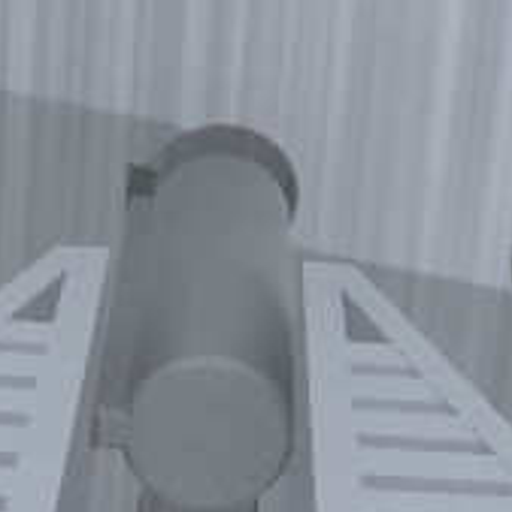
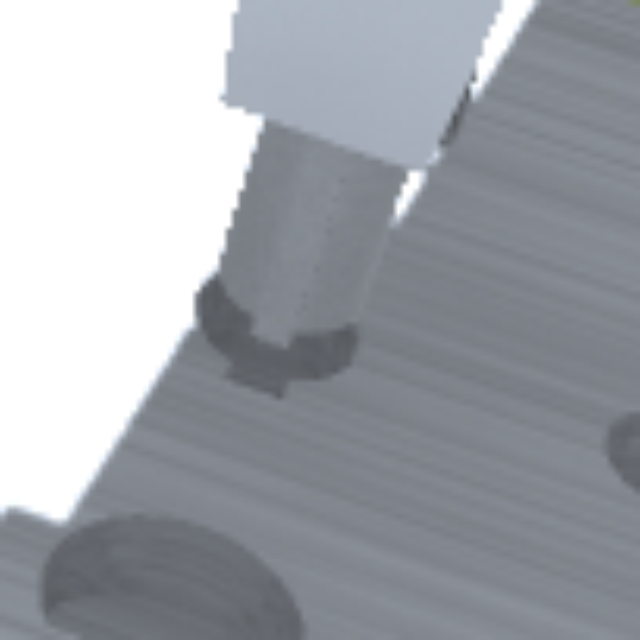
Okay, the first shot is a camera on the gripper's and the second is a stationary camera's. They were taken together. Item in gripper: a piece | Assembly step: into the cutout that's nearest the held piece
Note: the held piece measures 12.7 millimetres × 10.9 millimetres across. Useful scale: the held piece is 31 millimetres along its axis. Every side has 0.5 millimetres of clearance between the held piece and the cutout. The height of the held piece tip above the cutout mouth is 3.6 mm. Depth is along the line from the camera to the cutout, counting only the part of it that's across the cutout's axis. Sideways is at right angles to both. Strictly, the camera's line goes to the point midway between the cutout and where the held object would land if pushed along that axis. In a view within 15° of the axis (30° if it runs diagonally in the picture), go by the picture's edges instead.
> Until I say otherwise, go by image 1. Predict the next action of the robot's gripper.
It's lined up and straight, so slide it straight in.
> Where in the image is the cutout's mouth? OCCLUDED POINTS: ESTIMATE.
(222, 194)
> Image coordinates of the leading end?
(220, 214)
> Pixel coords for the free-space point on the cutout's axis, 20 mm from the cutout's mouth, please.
(214, 318)
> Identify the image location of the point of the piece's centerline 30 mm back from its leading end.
(207, 429)
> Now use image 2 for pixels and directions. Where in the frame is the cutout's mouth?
(277, 320)
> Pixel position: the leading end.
(289, 285)
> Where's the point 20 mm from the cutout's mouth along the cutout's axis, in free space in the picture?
(344, 116)
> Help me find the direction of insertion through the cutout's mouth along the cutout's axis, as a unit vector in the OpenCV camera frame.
[-0.10, 0.77, 0.63]
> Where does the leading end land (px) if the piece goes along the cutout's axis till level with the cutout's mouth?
(278, 320)
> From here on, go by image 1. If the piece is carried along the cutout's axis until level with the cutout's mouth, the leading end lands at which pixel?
(222, 195)
